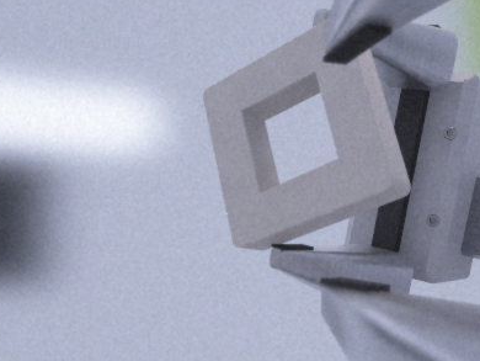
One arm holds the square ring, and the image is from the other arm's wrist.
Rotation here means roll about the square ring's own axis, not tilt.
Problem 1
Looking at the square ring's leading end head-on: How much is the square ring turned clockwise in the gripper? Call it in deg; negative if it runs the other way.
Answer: -30
